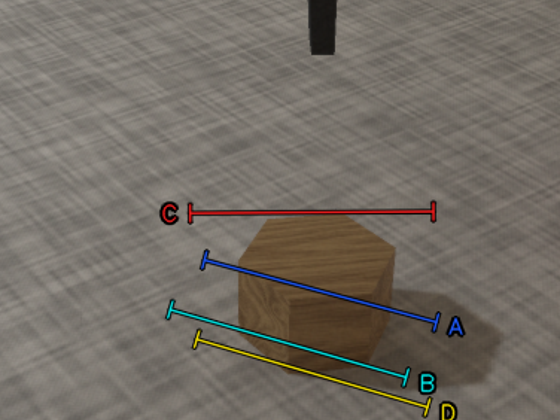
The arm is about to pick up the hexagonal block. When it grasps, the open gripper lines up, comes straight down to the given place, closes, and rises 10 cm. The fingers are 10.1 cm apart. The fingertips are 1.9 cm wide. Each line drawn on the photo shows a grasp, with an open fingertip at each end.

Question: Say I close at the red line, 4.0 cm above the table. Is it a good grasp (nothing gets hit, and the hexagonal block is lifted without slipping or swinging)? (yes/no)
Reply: no
